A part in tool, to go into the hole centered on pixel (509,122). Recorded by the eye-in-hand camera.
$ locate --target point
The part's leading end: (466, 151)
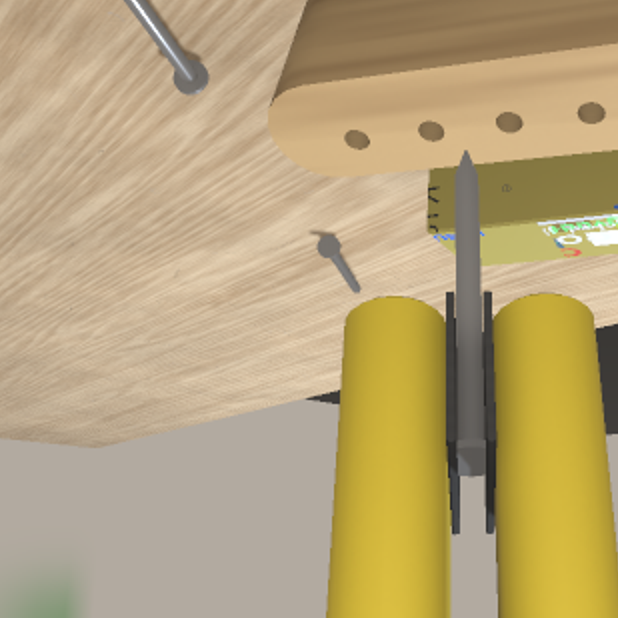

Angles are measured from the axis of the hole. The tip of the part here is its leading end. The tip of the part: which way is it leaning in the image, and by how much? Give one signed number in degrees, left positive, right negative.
9°
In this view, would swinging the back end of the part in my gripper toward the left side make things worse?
No
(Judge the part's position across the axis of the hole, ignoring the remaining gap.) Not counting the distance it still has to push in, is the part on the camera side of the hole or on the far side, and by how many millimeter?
On the camera side, 1.0 mm.
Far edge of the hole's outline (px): (507, 132)
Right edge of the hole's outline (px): (522, 125)
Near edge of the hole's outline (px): (511, 112)
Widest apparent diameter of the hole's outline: 27 px
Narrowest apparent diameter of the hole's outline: 21 px
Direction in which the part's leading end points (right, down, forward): [-0.01, -0.85, 0.53]
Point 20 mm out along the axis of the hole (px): (491, 228)
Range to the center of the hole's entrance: 14.7 cm
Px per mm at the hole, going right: 7.0
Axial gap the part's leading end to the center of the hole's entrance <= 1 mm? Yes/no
No
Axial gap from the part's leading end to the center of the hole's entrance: 8.2 mm
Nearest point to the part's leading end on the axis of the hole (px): (502, 164)
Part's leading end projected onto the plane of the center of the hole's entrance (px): (474, 110)
